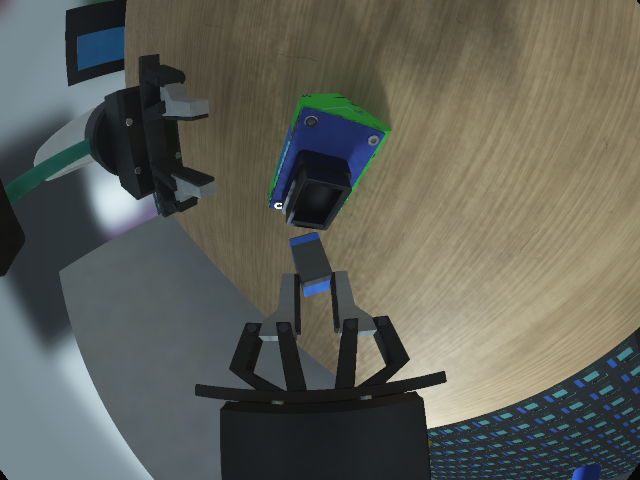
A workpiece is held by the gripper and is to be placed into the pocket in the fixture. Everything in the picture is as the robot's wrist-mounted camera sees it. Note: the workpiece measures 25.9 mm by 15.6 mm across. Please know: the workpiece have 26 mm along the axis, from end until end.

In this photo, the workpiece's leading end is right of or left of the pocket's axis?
left
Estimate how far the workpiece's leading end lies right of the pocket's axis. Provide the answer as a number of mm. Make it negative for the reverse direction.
-9.9
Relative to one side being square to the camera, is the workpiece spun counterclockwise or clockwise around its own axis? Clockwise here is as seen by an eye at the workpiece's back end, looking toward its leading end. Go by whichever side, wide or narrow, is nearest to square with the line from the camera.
clockwise
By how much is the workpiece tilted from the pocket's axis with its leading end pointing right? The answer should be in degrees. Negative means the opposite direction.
-11
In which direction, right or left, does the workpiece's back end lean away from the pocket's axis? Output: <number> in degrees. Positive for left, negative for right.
-11
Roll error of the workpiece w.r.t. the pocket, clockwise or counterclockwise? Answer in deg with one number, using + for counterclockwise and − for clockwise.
+21
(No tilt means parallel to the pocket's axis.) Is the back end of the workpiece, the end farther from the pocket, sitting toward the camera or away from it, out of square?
Away from it
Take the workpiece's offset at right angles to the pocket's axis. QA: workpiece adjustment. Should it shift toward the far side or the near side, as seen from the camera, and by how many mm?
Near side, 19.6 mm
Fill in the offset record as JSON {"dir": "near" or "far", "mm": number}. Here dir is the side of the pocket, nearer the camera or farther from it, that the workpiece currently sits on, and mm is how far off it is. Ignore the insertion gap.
{"dir": "far", "mm": 19.6}
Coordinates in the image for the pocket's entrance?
[317, 208]
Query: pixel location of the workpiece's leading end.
[303, 245]
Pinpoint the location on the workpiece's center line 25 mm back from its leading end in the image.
[317, 285]
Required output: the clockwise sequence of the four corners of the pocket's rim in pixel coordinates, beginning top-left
[309, 185], [343, 192], [323, 226], [293, 222]
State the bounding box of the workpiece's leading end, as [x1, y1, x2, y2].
[290, 231, 315, 257]
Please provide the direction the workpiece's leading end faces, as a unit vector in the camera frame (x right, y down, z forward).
[-0.31, -0.82, 0.48]
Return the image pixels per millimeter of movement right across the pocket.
1.9
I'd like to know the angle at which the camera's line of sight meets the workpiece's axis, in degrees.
63°
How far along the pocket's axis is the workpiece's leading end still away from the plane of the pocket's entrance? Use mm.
9.9 mm
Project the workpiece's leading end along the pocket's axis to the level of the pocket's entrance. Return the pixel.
[302, 231]
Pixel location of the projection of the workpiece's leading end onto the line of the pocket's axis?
[319, 222]
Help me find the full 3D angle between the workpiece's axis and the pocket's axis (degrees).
13°
